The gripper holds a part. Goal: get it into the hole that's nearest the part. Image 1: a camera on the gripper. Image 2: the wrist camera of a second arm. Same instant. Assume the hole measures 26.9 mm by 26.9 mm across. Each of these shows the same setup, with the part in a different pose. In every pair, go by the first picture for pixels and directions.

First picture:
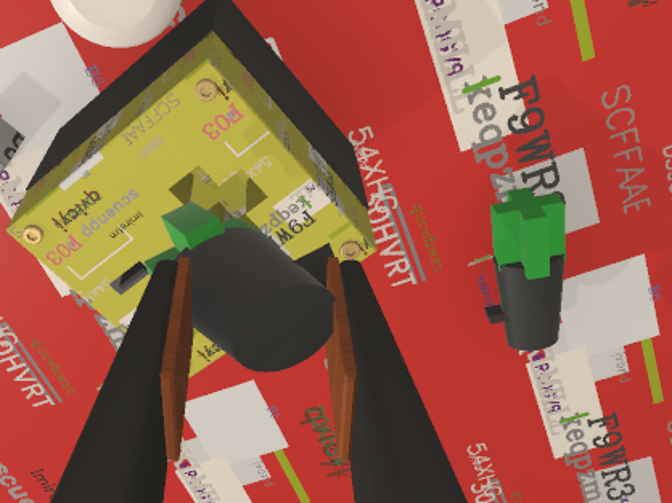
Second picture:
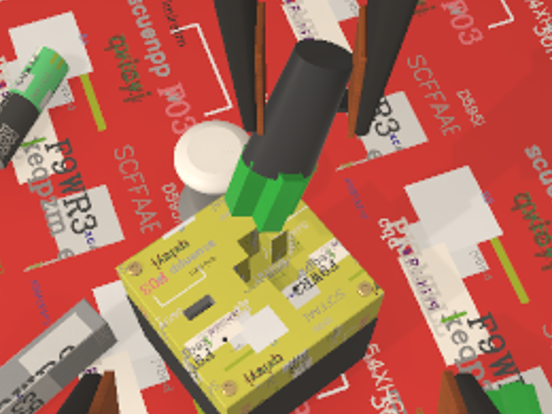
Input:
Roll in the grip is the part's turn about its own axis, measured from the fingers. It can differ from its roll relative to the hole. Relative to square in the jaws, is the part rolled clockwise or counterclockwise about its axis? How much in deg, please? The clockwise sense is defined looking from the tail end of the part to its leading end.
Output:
Counterclockwise, 23.0°

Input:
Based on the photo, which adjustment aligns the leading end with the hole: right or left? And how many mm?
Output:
Right, 4.3 mm

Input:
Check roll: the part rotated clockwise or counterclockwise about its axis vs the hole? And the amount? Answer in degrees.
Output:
Clockwise, 20.0°
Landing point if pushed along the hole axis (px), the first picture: (202, 197)

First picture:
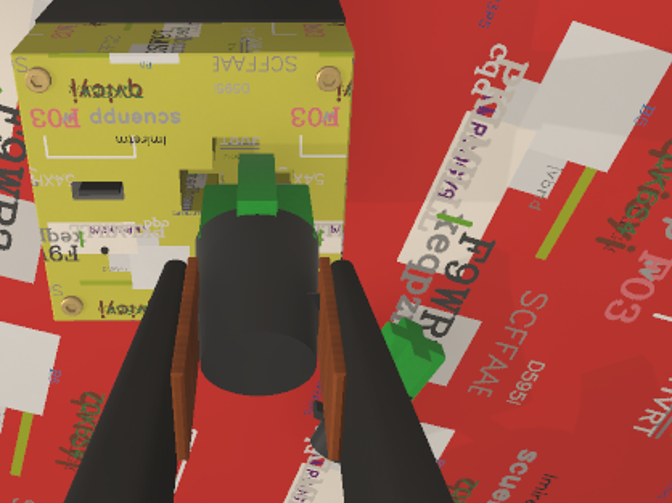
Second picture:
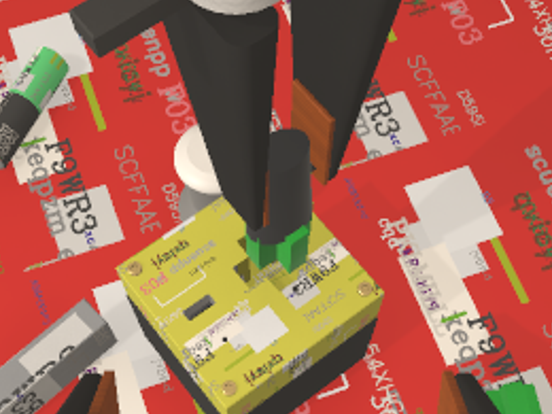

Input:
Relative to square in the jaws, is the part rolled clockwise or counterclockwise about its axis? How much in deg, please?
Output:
0.0°

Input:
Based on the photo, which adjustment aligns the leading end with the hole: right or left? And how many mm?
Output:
Left, 4.6 mm

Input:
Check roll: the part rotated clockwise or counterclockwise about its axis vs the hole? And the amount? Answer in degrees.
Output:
Clockwise, 0.2°
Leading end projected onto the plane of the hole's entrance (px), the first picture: (256, 190)
